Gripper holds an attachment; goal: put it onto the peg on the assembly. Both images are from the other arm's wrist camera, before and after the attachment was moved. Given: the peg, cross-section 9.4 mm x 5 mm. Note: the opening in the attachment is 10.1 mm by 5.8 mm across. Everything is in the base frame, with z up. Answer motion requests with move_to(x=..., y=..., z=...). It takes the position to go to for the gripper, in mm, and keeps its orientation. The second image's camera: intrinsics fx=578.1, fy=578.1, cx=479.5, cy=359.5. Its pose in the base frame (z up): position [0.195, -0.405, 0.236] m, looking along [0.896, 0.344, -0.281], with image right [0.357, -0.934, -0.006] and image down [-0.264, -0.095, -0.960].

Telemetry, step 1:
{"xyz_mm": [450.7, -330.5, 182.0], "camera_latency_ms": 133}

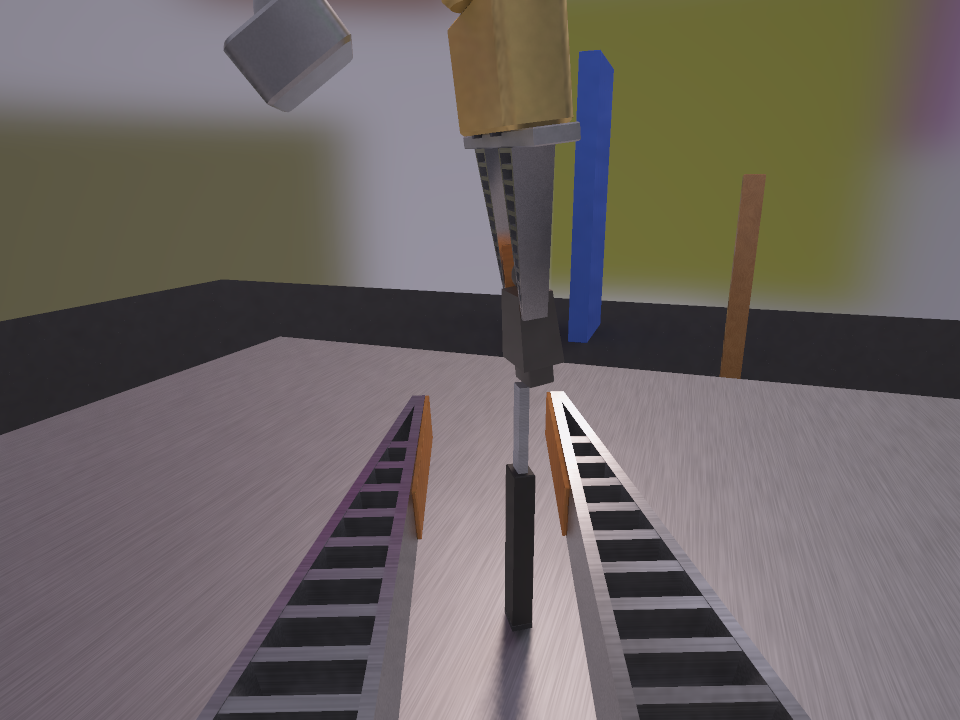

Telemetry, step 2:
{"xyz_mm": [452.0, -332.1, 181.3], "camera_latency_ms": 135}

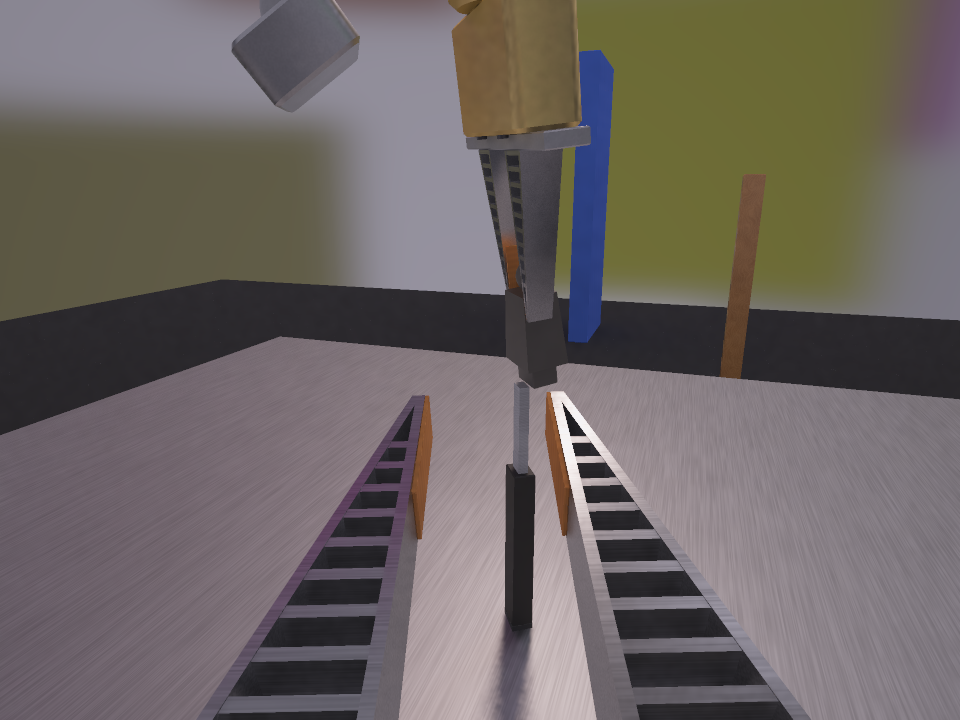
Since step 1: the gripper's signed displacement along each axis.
[1.3, -1.6, -0.7]
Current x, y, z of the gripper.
[452.0, -332.1, 181.3]
